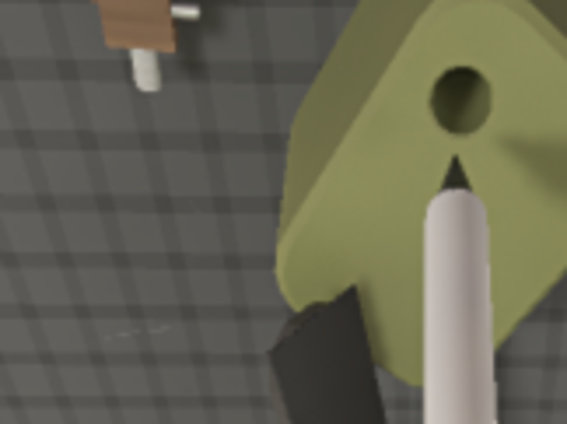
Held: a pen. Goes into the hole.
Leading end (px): [455, 157]
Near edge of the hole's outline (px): [460, 68]
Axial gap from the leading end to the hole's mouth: 11.4 mm
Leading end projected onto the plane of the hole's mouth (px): [454, 118]
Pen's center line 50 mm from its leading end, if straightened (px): [460, 366]

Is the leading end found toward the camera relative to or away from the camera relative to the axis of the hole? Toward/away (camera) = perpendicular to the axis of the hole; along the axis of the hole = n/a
Away
